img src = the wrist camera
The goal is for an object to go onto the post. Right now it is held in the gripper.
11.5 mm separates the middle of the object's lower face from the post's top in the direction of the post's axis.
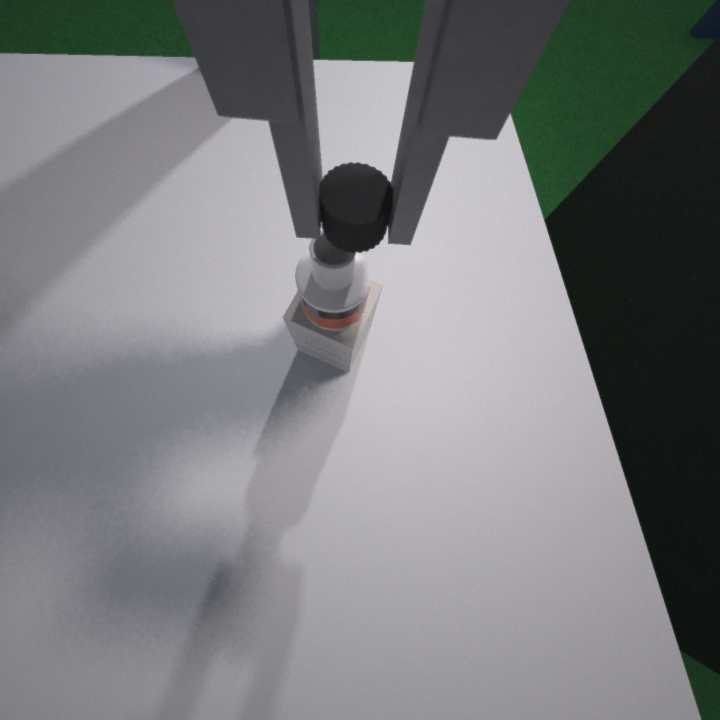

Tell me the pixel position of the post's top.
(332, 248)
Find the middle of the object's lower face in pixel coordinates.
(354, 224)
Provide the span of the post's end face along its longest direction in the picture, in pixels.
45 px
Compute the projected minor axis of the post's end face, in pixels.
39 px
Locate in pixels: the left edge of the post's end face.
(310, 246)
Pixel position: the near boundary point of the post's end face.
(332, 268)
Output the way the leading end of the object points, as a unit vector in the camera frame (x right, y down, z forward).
[-0.07, 0.24, 0.97]
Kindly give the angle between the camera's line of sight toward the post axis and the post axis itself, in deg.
36.3 deg
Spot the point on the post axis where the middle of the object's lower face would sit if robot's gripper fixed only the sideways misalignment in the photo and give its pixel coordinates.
(332, 230)
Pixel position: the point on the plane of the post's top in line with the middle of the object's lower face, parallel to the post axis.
(353, 242)
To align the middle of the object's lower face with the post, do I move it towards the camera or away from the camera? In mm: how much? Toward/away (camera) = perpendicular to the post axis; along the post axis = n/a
Towards, 3.6 mm
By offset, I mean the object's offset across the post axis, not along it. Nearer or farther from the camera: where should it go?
nearer
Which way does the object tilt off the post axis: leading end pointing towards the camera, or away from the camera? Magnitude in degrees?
Away, 1.1 deg
